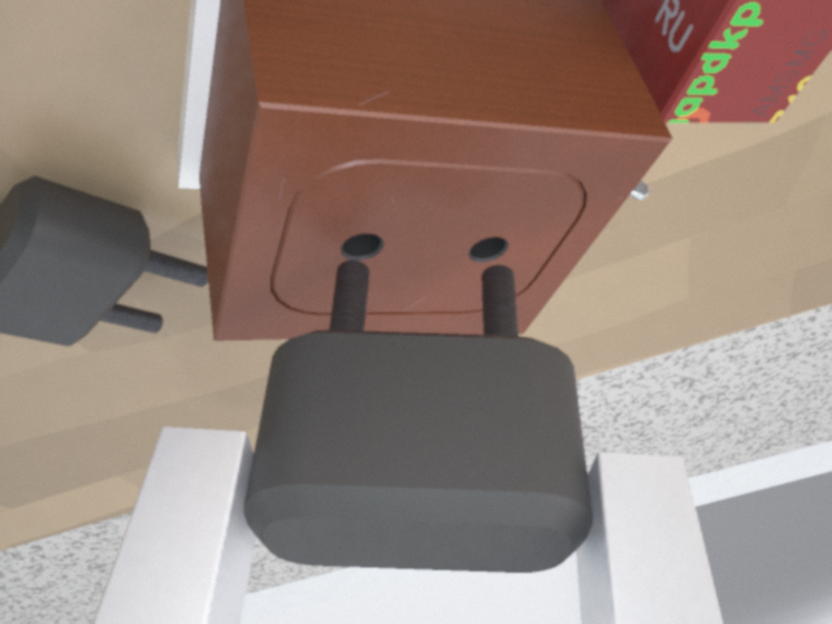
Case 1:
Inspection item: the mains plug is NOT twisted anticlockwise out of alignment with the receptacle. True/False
False
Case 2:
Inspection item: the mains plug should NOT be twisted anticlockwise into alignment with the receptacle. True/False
True
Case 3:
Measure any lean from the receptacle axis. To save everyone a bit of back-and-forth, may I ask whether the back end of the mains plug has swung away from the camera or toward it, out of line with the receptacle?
Toward
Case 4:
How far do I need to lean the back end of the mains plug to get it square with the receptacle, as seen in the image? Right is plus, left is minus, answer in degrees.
12.0°
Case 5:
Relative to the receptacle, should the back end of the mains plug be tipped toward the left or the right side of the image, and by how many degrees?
Toward the right side, 12.0 degrees
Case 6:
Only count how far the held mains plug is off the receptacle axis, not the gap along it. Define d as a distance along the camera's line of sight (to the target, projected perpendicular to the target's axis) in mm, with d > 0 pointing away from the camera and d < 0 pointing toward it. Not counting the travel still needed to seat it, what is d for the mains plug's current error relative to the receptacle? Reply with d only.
-4
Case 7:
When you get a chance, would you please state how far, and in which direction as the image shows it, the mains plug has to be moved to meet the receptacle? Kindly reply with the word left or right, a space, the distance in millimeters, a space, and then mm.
right 1 mm
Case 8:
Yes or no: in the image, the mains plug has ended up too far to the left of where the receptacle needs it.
Yes
